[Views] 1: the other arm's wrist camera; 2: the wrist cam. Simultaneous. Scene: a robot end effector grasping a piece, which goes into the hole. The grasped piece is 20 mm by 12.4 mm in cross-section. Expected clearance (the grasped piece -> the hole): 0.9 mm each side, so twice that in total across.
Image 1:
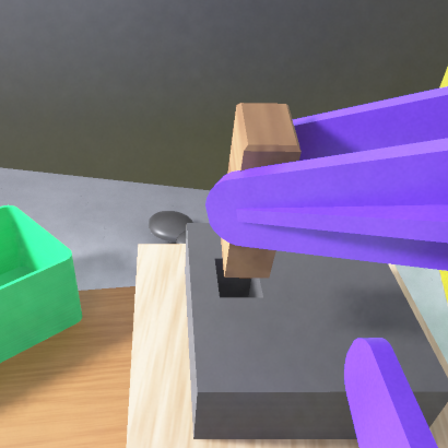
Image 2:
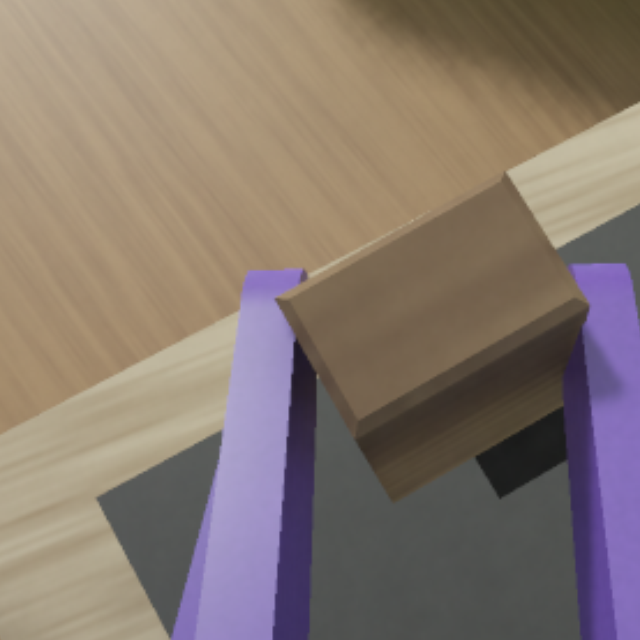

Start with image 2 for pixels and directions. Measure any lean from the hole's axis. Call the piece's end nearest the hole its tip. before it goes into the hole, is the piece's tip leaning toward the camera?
no
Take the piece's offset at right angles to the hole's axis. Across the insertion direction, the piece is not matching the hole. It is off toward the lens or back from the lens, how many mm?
Toward the lens, 9 mm.
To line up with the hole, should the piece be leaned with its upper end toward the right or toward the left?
Its upper end should be leaned toward the right.
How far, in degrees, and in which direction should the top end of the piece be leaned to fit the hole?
4° to the right
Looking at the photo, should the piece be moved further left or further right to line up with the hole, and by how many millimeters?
Further right, 10 mm
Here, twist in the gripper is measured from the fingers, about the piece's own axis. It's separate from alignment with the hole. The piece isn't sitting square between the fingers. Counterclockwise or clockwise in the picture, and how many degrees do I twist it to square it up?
Clockwise, 29°
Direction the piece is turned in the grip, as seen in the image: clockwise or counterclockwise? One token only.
counterclockwise
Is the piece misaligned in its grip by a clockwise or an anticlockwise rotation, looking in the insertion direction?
Anticlockwise
